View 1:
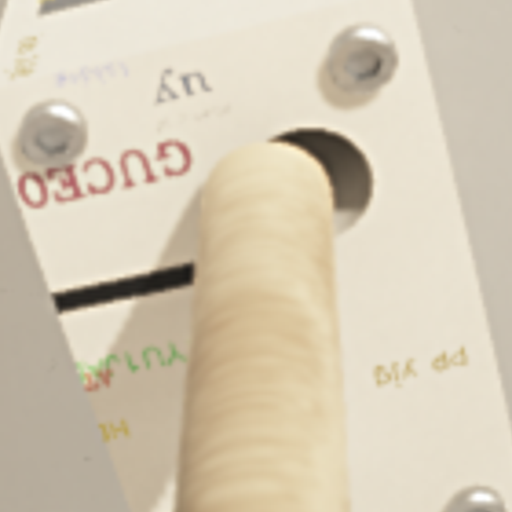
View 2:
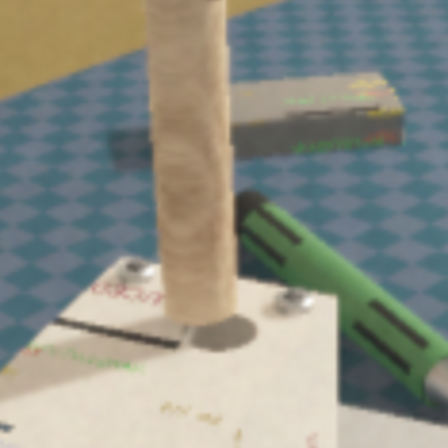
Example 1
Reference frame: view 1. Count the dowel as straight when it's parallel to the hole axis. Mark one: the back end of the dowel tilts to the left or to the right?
left
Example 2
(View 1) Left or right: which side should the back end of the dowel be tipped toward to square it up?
Right
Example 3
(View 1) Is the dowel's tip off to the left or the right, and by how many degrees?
The right, 2°
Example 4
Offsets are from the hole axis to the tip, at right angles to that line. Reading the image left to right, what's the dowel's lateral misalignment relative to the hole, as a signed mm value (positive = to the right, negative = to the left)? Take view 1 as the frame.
-4 mm
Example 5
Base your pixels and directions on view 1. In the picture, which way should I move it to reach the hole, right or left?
right
